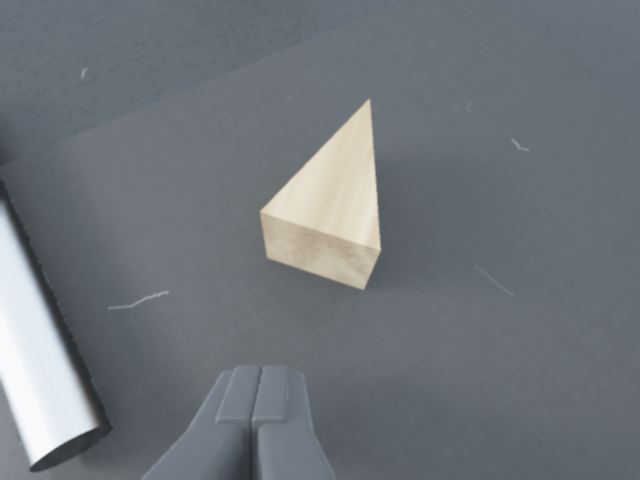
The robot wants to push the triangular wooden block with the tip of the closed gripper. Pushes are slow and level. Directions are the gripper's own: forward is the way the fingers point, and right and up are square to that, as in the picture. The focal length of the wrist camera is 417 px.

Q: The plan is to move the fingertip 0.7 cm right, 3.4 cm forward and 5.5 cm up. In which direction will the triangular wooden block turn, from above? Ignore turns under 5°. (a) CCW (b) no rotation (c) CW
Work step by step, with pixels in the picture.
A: The push goes from (262, 406) to (292, 207).
In the picture, it goes mostly up.
The center of mass is at (333, 209).
The push's line passes left of the center of mass.
Pushing up, left of the center of mass, turns it clockwise.
Answer: c

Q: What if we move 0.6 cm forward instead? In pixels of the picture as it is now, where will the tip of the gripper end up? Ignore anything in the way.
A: (262, 395)
